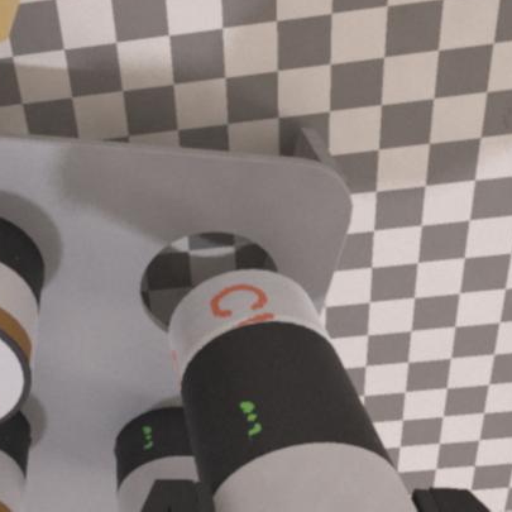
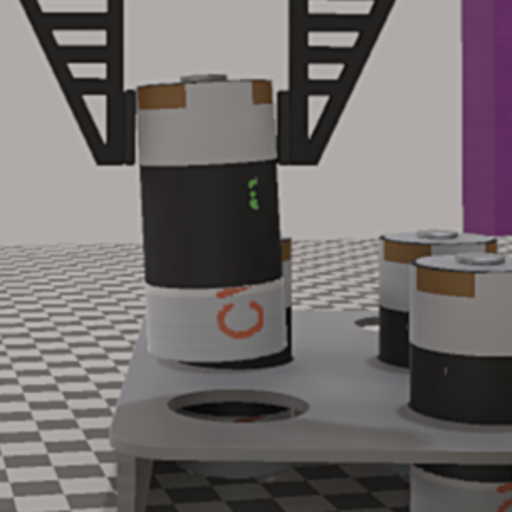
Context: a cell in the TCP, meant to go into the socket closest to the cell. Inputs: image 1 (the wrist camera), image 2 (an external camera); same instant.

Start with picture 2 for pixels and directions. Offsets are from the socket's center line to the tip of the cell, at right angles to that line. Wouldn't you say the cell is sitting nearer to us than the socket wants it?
Yes
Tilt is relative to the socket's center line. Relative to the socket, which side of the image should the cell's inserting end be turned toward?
Left
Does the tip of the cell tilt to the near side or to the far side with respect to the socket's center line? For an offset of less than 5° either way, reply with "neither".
neither
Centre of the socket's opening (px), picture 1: (209, 289)
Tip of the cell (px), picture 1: (240, 326)
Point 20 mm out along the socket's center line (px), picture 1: (227, 367)
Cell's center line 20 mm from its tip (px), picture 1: (272, 417)
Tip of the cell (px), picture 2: (217, 348)
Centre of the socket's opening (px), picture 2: (238, 405)
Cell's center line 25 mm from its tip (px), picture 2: (210, 214)
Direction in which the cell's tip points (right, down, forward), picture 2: [0.05, 1.00, -0.04]
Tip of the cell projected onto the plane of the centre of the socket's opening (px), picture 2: (217, 405)
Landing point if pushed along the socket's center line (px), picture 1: (230, 288)
